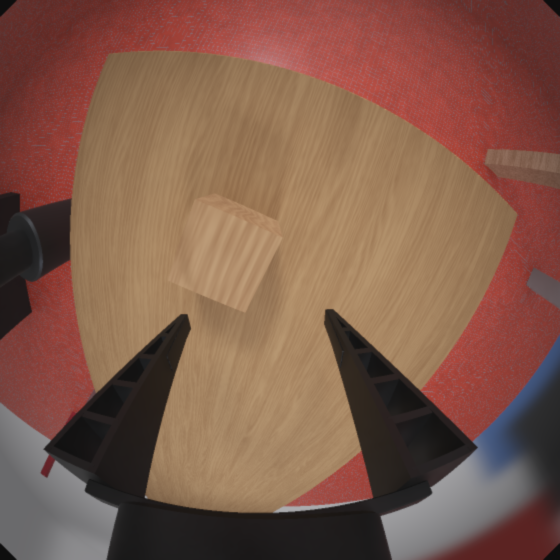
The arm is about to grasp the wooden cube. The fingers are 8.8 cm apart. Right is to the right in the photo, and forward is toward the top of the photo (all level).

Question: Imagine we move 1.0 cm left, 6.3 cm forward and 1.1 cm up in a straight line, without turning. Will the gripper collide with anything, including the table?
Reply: No.
